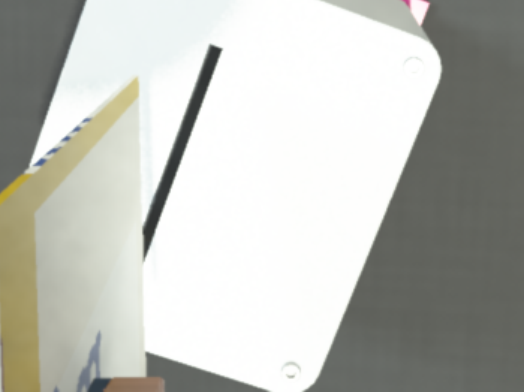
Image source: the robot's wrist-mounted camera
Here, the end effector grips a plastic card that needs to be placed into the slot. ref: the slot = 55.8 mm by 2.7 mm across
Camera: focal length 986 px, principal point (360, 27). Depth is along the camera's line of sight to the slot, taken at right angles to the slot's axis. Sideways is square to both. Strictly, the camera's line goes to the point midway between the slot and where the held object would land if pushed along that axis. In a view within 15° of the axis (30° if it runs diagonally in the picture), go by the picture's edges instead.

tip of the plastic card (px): (140, 243)
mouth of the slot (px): (166, 182)
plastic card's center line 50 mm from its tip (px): (86, 372)
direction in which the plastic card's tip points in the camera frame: [-0.10, -0.06, 0.99]
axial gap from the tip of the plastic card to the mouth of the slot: 27.7 mm
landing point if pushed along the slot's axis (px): (164, 183)
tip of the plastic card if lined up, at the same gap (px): (142, 242)

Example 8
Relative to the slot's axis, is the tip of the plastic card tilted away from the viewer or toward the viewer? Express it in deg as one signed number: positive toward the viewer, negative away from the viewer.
-8

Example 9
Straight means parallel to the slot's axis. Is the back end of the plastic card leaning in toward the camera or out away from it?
toward

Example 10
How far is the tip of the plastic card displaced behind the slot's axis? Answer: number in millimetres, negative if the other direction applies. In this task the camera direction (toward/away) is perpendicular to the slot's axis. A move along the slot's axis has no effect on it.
+0.3

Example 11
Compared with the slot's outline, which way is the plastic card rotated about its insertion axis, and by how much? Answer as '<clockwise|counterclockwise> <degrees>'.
counterclockwise 21
